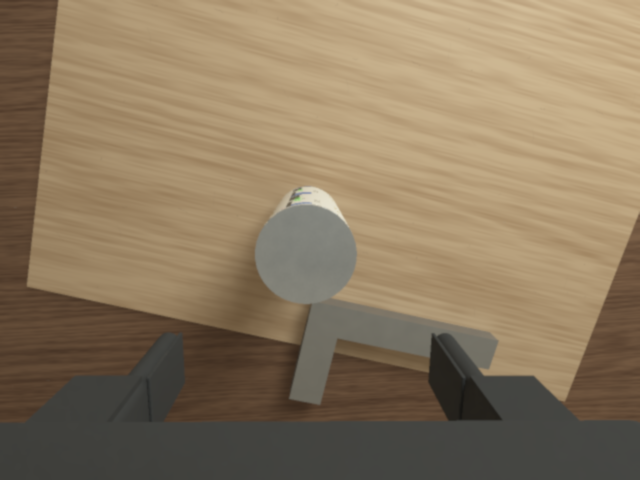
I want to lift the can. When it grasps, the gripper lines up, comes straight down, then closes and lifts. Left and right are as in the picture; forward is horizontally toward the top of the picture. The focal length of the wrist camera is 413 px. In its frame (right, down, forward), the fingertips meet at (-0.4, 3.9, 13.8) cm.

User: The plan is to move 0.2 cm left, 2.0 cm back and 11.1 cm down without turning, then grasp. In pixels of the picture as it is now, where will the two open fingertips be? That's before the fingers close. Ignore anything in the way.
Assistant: (238, 300) and (373, 301)

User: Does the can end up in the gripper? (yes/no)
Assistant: no

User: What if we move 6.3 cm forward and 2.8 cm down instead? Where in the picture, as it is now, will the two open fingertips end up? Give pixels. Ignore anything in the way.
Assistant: (195, 163) and (417, 166)

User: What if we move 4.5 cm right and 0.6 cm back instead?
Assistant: (319, 371) and (558, 371)
